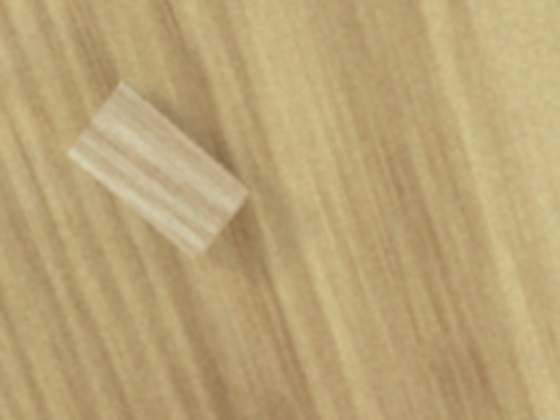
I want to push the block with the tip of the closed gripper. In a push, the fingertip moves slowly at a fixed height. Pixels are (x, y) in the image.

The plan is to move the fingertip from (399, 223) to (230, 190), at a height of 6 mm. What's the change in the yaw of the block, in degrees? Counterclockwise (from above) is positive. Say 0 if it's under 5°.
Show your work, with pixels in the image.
In the image, it goes mostly left.
The center of mass is at (162, 172).
The push's line passes through the center of mass.
Pushing left, through the center of mass, slides it with almost no turn.
Answer: 0
